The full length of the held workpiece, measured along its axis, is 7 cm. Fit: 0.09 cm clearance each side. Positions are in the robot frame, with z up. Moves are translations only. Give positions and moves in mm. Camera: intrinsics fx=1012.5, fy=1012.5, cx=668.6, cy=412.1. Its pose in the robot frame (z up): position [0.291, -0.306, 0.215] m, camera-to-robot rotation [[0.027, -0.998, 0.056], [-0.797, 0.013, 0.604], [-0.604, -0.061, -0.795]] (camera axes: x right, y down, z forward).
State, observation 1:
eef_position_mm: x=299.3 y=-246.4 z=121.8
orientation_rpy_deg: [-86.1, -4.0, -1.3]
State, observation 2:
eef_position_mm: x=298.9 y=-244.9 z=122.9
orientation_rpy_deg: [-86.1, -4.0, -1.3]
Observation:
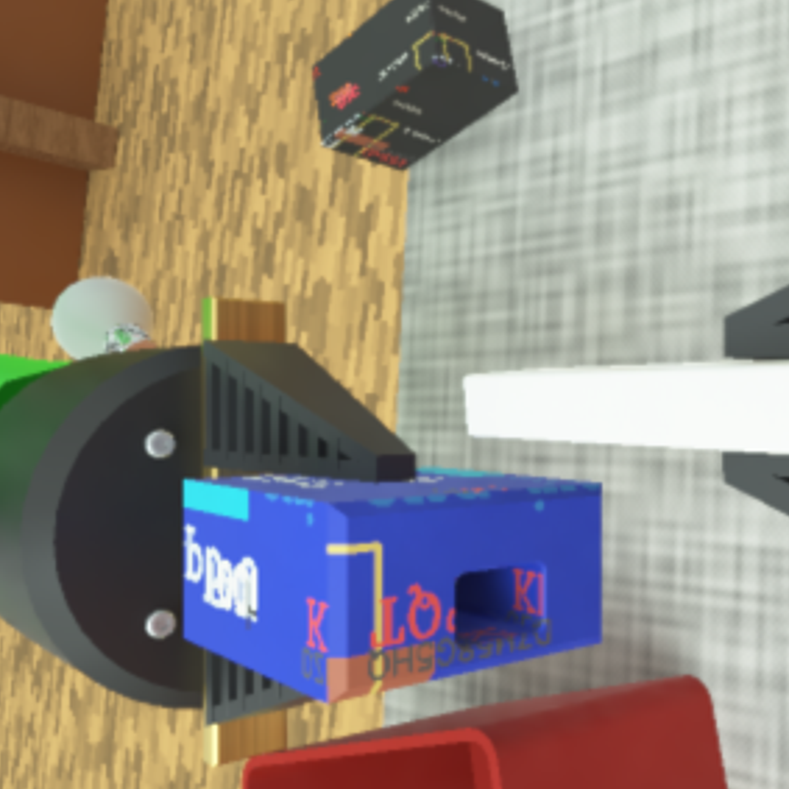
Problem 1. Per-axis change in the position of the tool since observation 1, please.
x=-0.4 y=1.5 z=1.1

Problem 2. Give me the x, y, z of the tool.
x=298.9 y=-244.9 z=122.9

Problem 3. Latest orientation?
[-86.1, -4.0, -1.3]

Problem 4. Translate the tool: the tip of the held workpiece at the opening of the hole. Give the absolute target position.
x=270.1 y=-243.1 z=120.6
